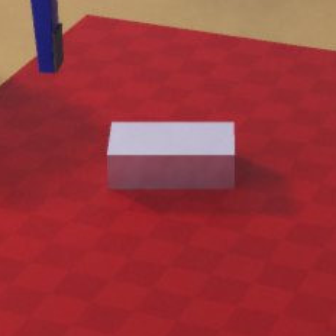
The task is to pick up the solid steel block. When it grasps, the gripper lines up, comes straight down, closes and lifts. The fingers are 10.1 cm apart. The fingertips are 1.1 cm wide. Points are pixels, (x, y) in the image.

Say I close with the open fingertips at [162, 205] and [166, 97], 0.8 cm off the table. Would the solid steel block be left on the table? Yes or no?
No
